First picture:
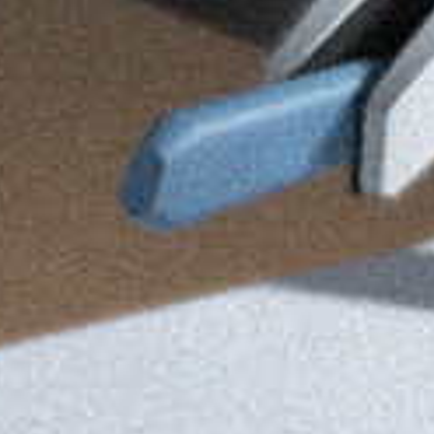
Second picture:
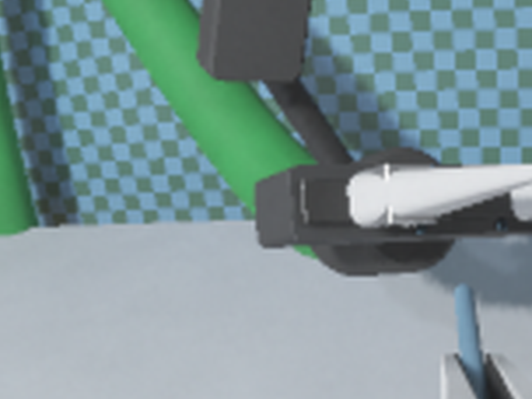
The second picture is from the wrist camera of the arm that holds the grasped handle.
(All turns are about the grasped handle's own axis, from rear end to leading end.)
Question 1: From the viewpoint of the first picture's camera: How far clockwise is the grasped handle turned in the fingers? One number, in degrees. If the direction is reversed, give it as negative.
9
